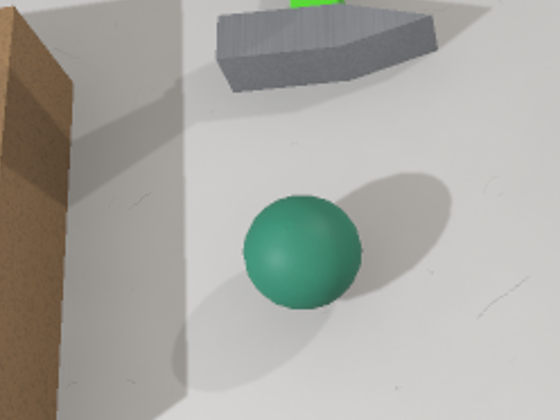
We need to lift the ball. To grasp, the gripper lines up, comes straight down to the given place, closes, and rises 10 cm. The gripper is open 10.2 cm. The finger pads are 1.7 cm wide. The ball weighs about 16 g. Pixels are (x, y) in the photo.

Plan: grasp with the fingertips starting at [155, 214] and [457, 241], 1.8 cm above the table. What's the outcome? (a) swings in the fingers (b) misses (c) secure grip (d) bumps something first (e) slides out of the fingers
c
